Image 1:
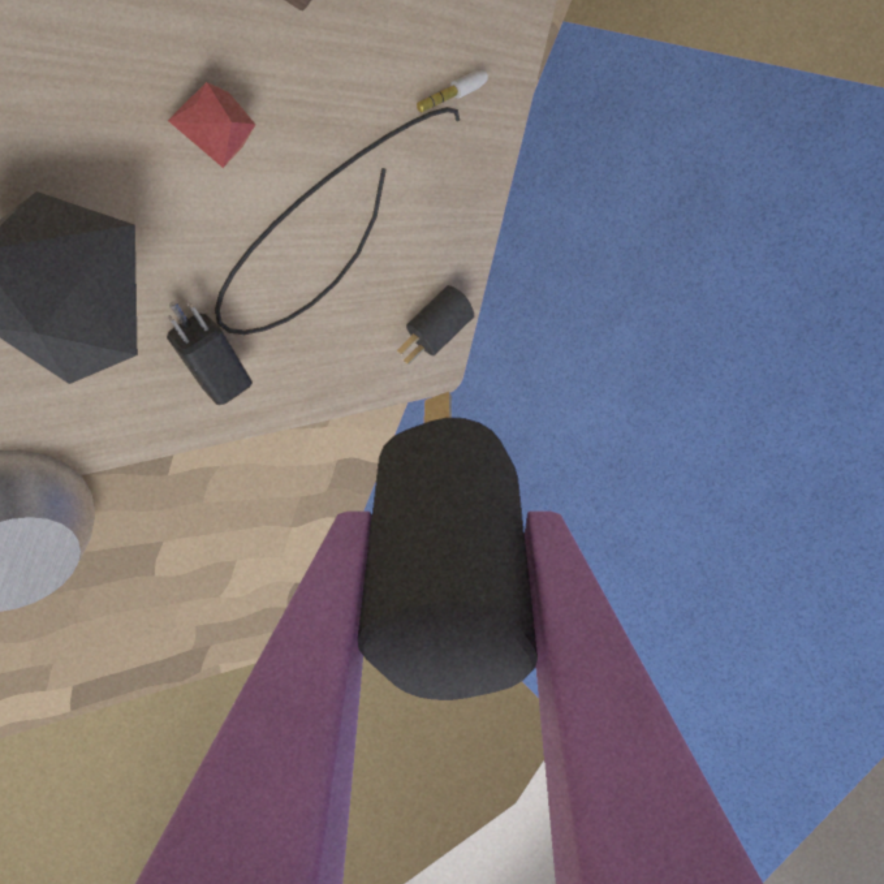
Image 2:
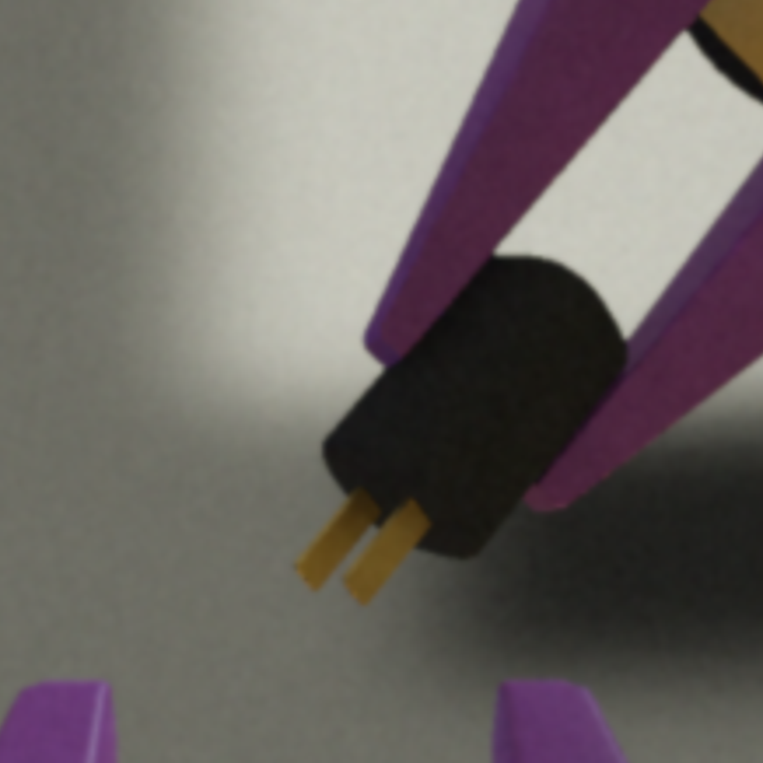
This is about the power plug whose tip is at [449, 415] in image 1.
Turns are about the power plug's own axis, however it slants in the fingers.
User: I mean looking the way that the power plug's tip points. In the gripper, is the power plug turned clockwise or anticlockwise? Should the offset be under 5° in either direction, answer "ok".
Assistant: Anticlockwise
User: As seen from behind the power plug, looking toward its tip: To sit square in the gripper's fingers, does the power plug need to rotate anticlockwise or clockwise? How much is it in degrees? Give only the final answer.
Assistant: Clockwise, 25°
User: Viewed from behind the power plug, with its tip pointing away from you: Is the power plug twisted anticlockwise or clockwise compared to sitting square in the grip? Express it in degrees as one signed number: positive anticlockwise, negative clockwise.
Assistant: 25
